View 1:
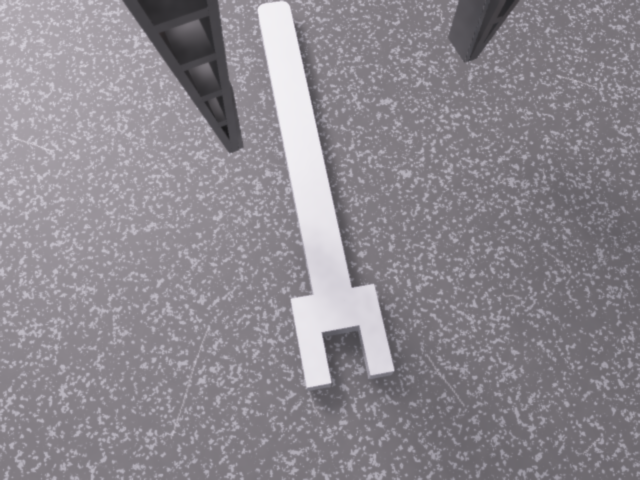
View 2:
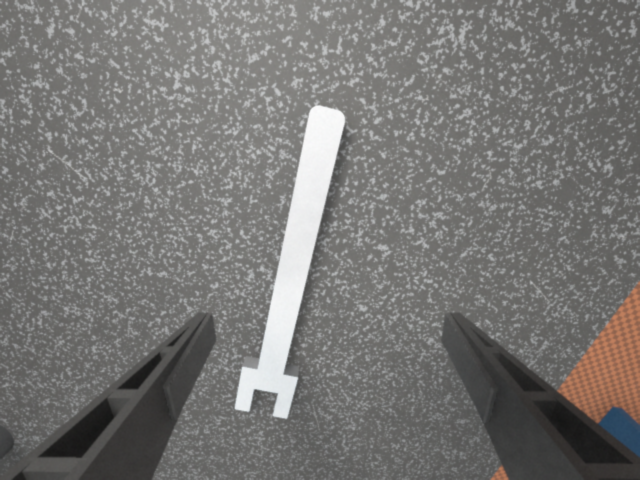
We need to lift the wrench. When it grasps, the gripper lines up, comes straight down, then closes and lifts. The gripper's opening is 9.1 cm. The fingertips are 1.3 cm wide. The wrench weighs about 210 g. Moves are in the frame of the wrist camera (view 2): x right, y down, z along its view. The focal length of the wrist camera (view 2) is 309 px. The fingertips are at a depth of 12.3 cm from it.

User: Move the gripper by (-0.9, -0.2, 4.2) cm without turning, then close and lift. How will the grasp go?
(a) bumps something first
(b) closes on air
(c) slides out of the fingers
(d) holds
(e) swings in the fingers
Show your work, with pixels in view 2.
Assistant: Open fingertips: (224, 301) and (394, 301)
Their height above the table: 0.5 cm
Way in: clear.
The fingers overlap it by 0.4 cm from their tips.
Width at the pads: 1.7 cm
Once gripped, the pads press on it head-on.
Weight: about 210 g
Center of mass: (286, 300), 0.0 cm horizontally from the middle of where it's gripped
The pads can hold that.
Answer: d
